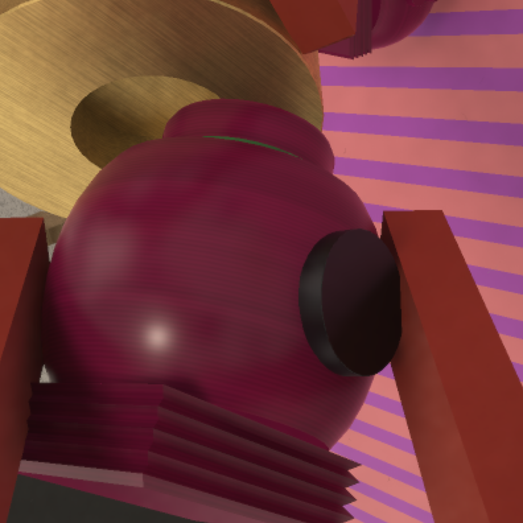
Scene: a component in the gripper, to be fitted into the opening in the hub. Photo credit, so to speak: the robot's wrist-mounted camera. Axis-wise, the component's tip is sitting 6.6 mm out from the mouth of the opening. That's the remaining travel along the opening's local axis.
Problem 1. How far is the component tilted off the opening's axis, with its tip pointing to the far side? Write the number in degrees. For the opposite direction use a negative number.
-11

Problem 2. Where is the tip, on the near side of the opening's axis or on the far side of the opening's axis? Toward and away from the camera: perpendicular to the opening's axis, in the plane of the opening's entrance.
Near side

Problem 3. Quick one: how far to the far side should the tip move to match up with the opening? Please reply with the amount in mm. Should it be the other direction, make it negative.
5.3

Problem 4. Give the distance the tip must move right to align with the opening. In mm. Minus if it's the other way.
-17.9

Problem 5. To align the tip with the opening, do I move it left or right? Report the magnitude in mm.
Left, 17.9 mm

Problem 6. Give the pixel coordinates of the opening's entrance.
[154, 133]

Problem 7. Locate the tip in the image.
[250, 142]

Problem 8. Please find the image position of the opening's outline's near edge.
[150, 75]

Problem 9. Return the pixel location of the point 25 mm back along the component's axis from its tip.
[223, 268]

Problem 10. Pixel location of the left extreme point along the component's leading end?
[170, 127]

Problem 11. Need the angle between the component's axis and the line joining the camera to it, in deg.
63°

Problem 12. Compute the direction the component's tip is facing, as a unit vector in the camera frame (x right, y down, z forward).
[0.19, -0.93, 0.32]

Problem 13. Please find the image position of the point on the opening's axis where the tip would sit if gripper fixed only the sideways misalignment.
[154, 160]

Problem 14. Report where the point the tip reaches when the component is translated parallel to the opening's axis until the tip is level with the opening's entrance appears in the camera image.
[249, 114]
